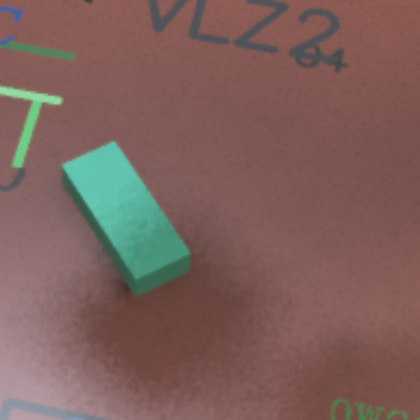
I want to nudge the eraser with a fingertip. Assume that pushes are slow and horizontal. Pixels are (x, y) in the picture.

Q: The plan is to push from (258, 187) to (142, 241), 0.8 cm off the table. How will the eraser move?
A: It slides, and turns clockwise by about 35° (seen from above).
